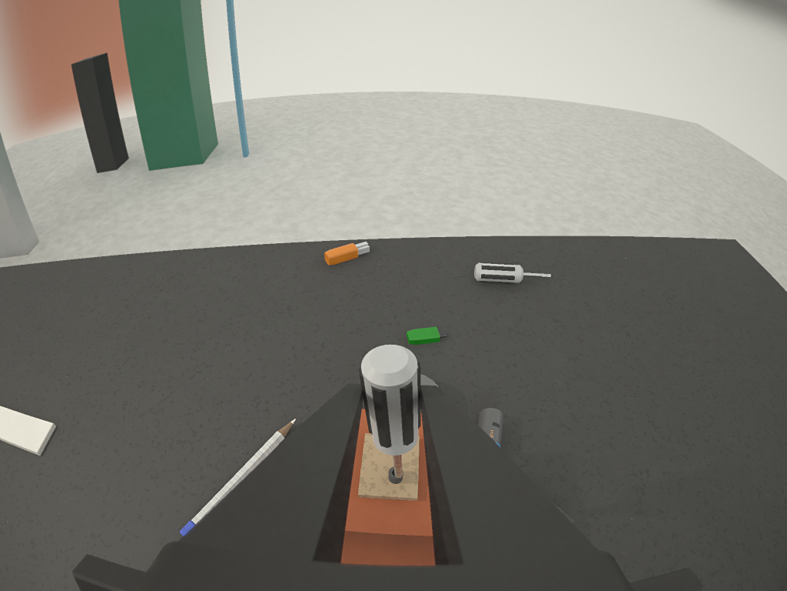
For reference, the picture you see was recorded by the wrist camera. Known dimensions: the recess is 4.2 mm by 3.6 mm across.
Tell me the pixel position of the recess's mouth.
(395, 472)

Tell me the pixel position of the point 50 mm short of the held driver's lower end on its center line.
(393, 416)

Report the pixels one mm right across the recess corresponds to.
2.1

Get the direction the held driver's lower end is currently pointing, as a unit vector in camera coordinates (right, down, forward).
[0.05, 0.78, 0.63]

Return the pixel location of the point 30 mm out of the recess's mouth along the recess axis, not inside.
(397, 440)

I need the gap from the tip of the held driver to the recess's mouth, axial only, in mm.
1.3 mm

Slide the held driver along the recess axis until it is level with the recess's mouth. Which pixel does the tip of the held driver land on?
(398, 476)

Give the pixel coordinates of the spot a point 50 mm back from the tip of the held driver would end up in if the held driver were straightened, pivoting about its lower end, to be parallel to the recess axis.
(402, 416)

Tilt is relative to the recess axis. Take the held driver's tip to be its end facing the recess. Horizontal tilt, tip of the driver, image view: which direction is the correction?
Left

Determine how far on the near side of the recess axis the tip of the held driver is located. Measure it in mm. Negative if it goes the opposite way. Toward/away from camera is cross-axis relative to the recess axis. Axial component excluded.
2.0

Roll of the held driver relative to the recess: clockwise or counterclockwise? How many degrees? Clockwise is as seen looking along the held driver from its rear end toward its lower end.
Can't tell exactly from this view: somewhere between 11° clockwise and 22° counterclockwise. A closer look or another angle would help.
